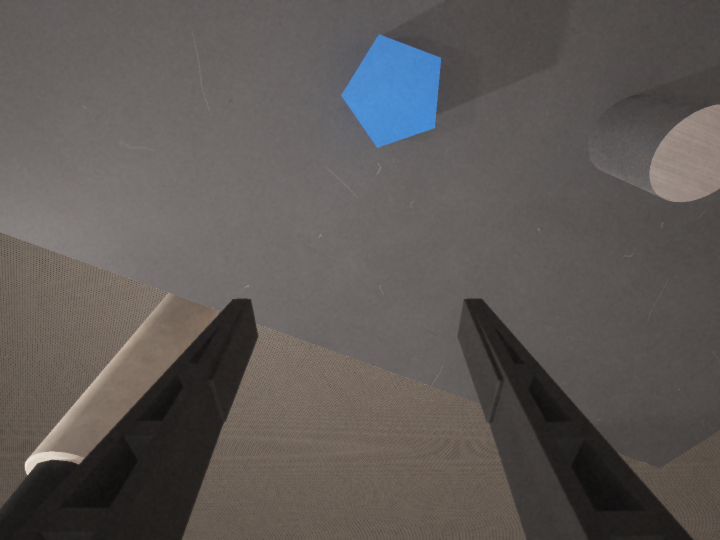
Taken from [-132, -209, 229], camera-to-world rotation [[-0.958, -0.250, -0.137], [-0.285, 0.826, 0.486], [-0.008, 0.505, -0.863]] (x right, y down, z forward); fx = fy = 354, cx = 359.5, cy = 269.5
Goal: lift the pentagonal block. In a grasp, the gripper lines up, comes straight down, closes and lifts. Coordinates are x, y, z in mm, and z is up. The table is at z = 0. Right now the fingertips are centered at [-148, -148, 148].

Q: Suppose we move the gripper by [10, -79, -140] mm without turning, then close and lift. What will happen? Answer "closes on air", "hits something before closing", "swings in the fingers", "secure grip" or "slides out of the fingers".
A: slides out of the fingers

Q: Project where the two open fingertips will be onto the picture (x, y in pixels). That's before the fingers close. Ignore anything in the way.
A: [329, 30] and [443, 29]
